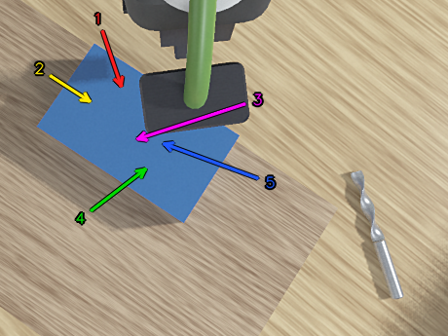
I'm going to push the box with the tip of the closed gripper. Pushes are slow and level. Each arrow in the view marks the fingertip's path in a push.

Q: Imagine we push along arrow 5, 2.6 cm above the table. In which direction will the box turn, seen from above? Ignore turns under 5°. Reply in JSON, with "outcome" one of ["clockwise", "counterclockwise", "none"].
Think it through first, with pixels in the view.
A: The push goes from (257, 178) to (164, 143).
In the view, it goes mostly left.
The center of mass is at (139, 135).
The push's line passes through the center of mass.
Pushing left, through the center of mass, slides it with almost no turn.
Answer: {"outcome": "none"}
